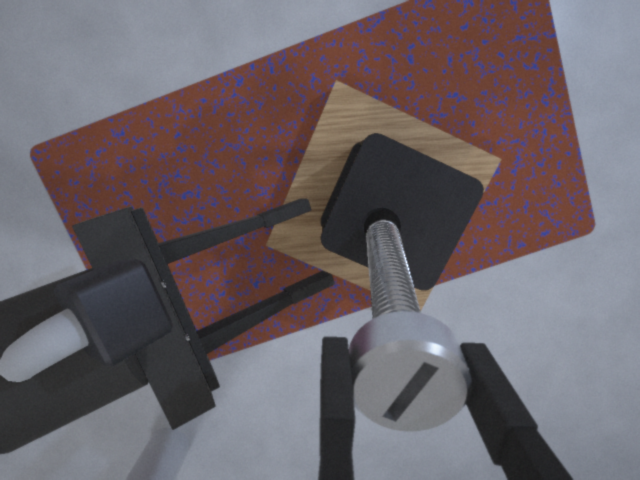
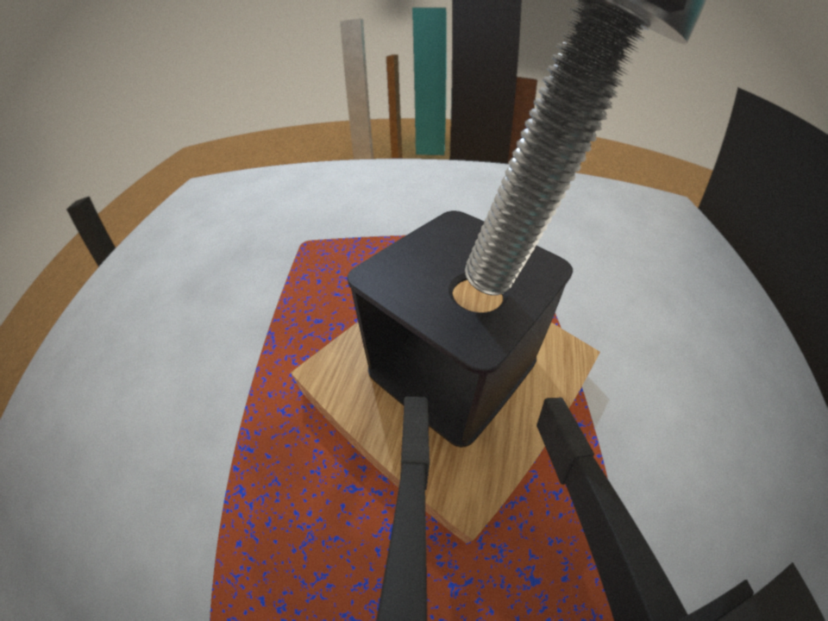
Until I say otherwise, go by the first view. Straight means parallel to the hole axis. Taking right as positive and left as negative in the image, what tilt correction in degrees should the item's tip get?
-5°

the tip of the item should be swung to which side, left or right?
left

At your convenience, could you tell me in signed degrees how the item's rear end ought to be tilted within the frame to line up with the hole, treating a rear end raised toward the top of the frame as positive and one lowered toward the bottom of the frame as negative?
+13°

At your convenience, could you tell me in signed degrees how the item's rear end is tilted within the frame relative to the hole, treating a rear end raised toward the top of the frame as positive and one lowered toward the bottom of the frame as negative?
-13°

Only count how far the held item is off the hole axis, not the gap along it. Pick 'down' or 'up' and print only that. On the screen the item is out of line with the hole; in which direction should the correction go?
up

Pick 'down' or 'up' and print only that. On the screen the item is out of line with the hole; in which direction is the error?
down

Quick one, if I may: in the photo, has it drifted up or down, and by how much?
Down, 2.7 mm
